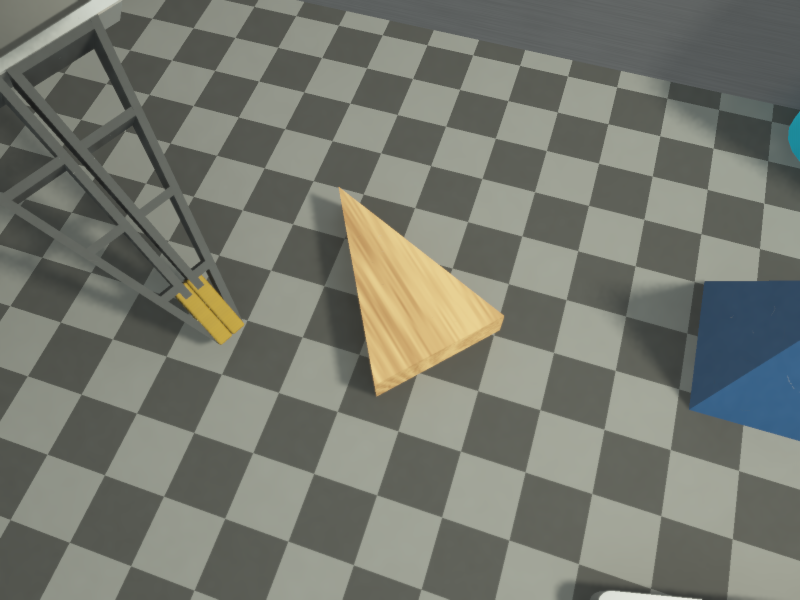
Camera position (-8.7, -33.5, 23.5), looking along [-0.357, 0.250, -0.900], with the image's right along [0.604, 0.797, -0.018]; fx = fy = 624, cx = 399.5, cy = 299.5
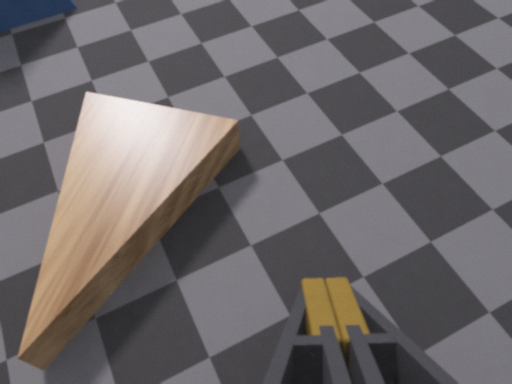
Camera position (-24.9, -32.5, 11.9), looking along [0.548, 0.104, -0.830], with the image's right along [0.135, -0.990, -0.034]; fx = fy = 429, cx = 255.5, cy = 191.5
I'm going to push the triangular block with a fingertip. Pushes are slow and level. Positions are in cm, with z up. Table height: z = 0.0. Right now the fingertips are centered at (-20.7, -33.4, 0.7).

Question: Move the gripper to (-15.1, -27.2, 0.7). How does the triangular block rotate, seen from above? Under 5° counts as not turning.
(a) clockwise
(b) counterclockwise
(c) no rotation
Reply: b
